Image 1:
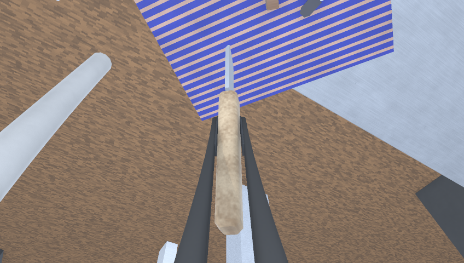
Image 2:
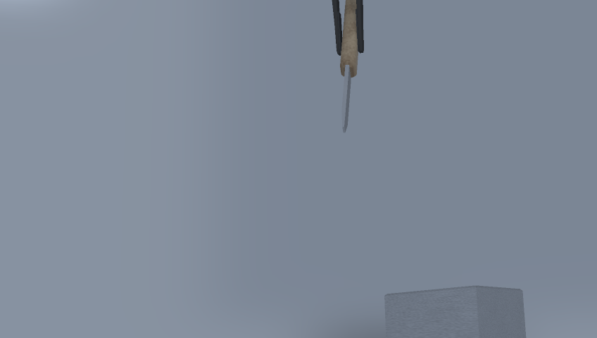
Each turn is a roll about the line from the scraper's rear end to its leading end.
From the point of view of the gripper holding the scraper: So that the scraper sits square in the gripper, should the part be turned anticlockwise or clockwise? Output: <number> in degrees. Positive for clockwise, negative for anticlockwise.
9.4
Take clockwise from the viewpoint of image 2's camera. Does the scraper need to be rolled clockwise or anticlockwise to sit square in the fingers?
Anticlockwise
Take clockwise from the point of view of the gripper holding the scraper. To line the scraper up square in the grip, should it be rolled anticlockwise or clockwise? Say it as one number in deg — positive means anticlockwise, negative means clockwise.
-9.4
